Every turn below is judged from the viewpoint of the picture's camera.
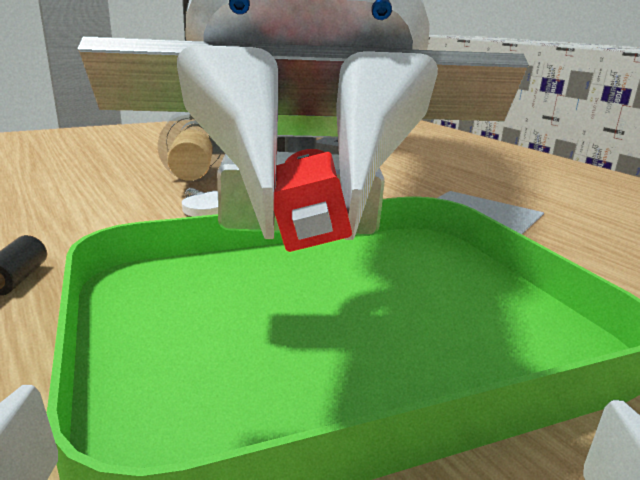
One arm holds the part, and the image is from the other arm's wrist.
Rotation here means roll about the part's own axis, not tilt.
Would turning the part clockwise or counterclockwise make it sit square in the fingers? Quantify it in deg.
Clockwise, 16°
